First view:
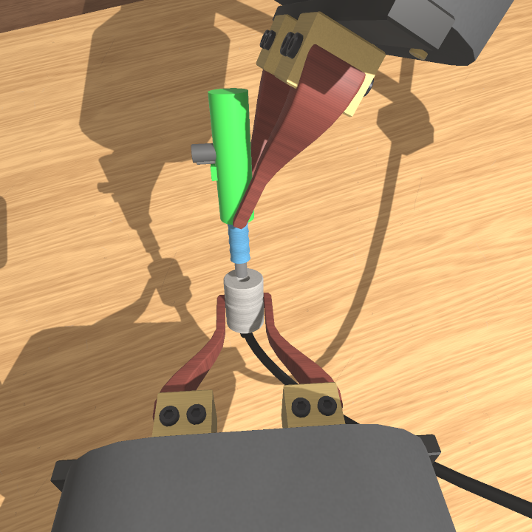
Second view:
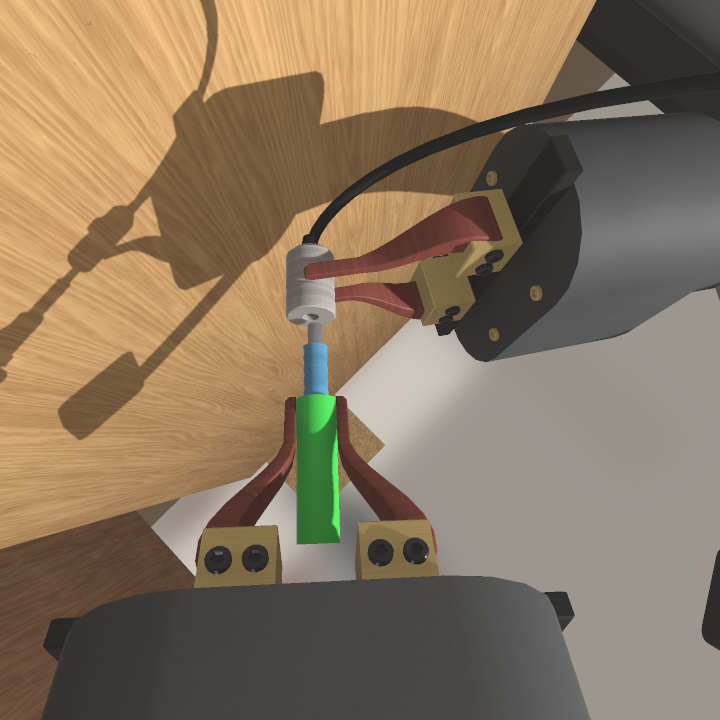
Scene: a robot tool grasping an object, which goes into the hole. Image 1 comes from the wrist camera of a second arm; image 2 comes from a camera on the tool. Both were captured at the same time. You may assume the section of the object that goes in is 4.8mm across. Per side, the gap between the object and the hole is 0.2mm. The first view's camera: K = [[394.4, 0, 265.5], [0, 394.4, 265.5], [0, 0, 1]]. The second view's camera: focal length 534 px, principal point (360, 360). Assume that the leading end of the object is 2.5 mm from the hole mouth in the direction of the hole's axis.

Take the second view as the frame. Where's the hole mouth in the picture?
(310, 317)
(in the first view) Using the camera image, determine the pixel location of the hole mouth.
(243, 278)
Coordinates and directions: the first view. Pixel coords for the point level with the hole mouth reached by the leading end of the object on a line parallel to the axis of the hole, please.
(241, 280)
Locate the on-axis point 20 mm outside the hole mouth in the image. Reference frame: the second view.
(311, 375)
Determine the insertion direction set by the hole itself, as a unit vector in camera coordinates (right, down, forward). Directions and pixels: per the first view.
[0.01, 0.85, 0.53]
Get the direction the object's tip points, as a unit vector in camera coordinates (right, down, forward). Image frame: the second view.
[-0.04, -0.95, 0.32]
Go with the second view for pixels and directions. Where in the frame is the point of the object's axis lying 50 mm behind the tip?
(317, 481)
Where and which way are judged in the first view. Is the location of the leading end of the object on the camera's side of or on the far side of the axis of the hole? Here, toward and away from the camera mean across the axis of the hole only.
camera's side
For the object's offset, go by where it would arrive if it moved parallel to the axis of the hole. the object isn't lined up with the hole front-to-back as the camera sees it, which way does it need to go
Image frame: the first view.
back, away from the camera
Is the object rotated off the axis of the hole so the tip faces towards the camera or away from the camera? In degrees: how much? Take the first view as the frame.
0°
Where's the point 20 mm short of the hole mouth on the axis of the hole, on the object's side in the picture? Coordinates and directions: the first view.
(241, 233)
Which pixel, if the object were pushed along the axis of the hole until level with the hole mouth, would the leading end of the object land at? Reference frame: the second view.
(314, 318)
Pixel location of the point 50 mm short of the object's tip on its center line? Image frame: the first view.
(232, 148)
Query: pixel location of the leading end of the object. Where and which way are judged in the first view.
(241, 274)
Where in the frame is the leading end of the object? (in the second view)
(314, 325)
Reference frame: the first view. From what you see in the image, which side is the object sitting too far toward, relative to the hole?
The left
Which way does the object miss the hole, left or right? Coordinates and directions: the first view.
left
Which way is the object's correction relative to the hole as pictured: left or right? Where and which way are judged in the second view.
Left
